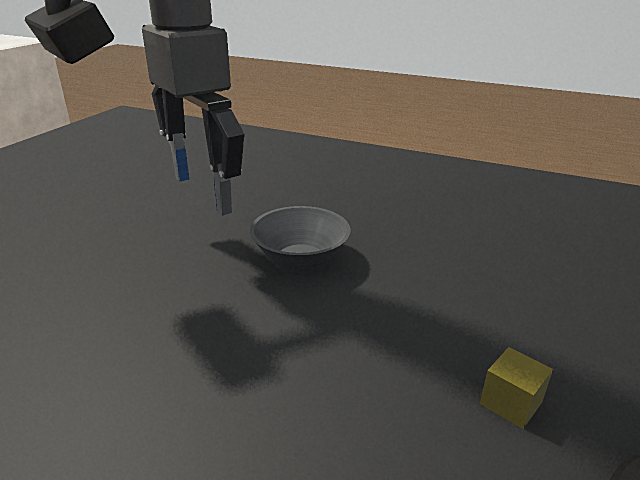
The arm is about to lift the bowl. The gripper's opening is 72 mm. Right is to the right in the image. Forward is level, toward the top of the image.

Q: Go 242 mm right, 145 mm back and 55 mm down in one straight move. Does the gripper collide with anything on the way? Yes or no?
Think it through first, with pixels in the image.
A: Path of the gripper's tip: (202, 194) to (531, 366)
Height above the table: 59 mm to 4 mm
After 145 mm, a finger hits the bowl at (315, 252).
Answer: Yes
